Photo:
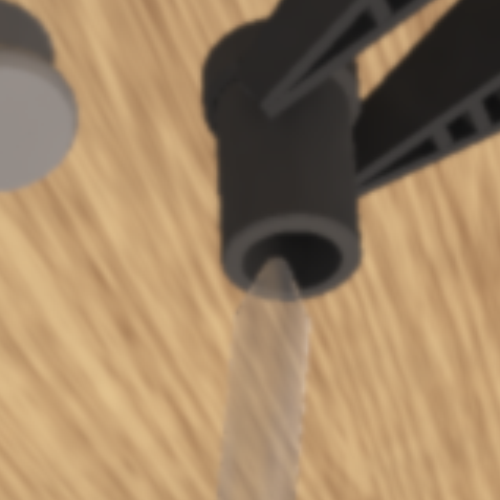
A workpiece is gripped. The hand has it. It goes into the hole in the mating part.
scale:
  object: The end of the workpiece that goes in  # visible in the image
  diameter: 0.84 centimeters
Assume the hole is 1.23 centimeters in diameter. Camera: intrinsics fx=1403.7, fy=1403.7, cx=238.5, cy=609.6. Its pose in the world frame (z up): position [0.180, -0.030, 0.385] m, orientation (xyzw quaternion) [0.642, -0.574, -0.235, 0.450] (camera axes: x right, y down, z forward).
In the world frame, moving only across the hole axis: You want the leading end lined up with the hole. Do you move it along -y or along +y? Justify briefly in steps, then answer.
Move right ≈ 1.7 mm, along [0.30, -0.94, 0.18]
Move to the far side ≈ 10.0 mm, along [-0.94, -0.33, -0.12]
y: 1.7 × -0.94 + 10.0 × -0.33 = -4.9 mm
Final answer: -y

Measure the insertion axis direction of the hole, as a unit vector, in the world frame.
[0.17, -0.14, -0.98]

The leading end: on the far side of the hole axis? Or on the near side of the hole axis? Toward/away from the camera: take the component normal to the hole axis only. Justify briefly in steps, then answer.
Leading end at (277, 263), hole at (291, 262)
Gap along the axis ≈ 7.2 mm
Pushed straight in, it lands at (273, 211)
Its miss has a component of 52.2 px to the near side
Scale that way ≈ 5.24 px/mm
Offset = 52.2 / 5.24 = 10.0 mm
Final answer: near side

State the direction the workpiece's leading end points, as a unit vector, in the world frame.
[0.21, -0.25, -0.94]

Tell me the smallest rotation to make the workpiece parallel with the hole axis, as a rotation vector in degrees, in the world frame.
[7, 3, 1]

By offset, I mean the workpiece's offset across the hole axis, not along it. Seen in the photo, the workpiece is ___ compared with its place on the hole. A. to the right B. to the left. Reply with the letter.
B

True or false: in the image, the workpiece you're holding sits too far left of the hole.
True

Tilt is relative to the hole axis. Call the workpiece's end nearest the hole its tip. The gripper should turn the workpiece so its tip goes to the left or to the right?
So the tip goes to the left.
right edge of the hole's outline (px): (342, 258)
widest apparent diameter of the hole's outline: 101 px
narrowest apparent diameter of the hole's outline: 61 px
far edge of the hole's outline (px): (293, 291)
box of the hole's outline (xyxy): [241, 230, 342, 291]
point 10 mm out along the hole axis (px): (296, 332)
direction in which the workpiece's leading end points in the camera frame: [0.08, -0.93, 0.36]
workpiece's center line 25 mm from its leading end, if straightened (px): (289, 459)
